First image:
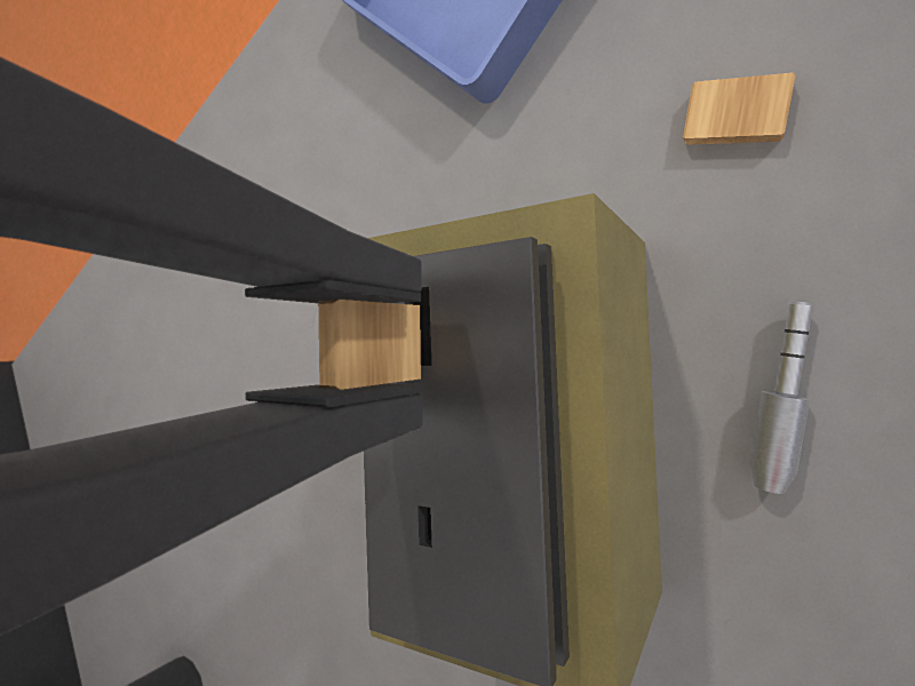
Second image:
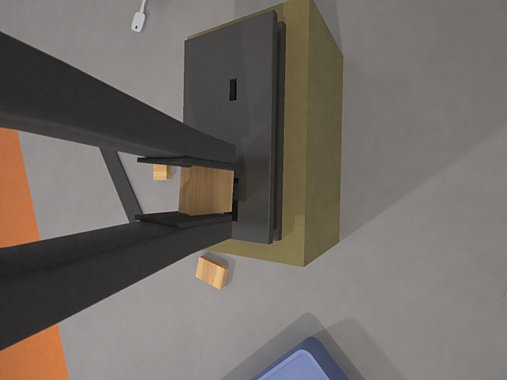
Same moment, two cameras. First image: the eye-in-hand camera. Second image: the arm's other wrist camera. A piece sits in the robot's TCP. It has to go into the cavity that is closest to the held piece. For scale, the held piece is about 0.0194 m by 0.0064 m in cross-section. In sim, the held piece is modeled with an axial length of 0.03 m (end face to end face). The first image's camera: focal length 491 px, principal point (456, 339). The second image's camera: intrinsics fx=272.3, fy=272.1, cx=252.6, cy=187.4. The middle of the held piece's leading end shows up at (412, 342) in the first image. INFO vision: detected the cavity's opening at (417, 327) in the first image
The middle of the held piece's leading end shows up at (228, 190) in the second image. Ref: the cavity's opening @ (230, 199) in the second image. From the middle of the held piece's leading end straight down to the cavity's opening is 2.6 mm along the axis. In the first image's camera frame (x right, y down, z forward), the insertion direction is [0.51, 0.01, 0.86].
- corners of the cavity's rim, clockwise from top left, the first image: (403, 289), (429, 286), (431, 365), (406, 366)
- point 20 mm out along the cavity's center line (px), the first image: (369, 324)
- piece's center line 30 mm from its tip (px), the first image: (327, 344)
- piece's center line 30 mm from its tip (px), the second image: (184, 190)
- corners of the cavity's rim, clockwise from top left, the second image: (224, 177), (238, 177), (237, 221), (223, 220)
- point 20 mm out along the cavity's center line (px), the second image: (204, 200)
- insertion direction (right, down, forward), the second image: [0.51, 0.01, 0.86]
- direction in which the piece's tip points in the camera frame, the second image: [0.48, 0.02, 0.88]
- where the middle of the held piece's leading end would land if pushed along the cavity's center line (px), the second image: (231, 190)
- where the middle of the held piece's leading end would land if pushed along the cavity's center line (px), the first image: (418, 342)
